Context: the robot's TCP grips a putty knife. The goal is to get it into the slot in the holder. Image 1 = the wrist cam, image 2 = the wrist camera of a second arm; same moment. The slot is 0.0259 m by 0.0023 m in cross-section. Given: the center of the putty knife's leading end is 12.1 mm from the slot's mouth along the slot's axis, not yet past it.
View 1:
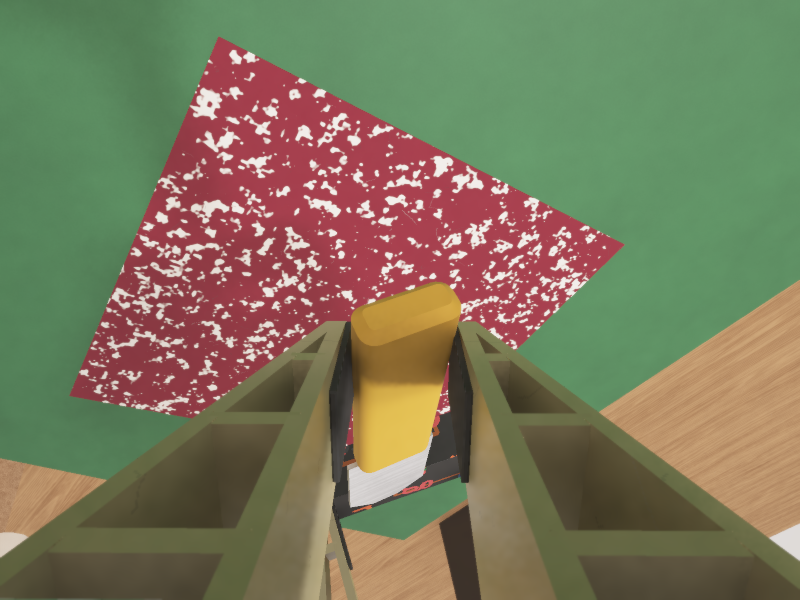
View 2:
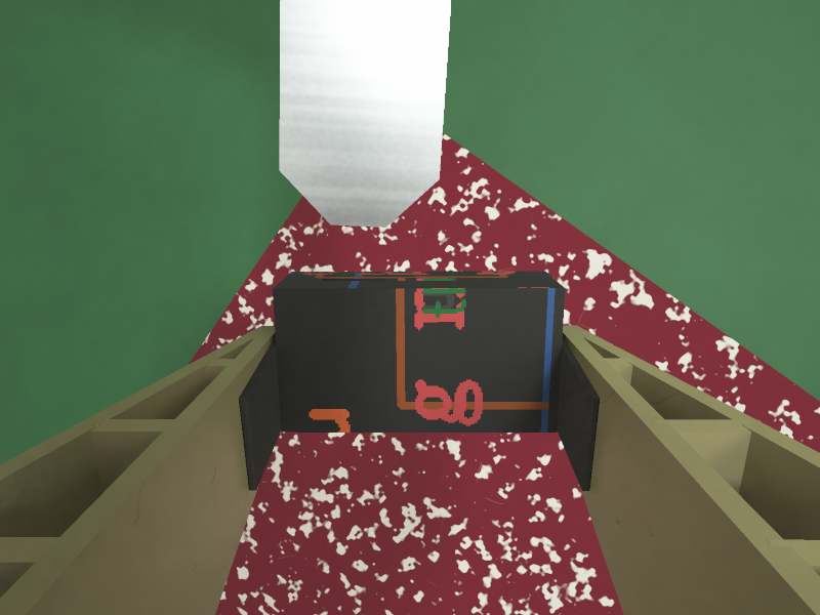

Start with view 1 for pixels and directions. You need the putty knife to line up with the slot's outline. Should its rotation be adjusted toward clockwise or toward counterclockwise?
It should be adjusted toward clockwise.
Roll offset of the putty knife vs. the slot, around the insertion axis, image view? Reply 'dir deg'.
ccw 5.5
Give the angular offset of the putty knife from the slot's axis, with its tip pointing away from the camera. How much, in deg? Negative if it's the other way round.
-1.1
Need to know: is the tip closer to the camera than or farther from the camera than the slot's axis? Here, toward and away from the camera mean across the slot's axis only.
closer
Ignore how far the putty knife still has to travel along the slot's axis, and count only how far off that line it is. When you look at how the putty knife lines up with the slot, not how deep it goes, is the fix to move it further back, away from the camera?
Yes
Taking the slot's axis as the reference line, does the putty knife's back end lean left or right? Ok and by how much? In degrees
3.3° right
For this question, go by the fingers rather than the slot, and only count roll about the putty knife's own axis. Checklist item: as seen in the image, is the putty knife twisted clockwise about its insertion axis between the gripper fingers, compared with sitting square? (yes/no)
No
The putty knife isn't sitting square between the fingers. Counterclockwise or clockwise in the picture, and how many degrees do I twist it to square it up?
Clockwise, 24.9°
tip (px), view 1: x=385, y=497
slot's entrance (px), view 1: x=381, y=458
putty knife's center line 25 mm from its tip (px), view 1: x=388, y=470
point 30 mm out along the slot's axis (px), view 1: x=379, y=426
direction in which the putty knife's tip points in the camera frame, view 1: [-0.06, 0.58, 0.81]
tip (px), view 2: x=358, y=225
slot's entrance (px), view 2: x=388, y=279
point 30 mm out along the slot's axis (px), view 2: x=386, y=116
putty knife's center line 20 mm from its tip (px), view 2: x=363, y=94
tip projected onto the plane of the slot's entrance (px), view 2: x=360, y=299
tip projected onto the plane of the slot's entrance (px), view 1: x=386, y=507
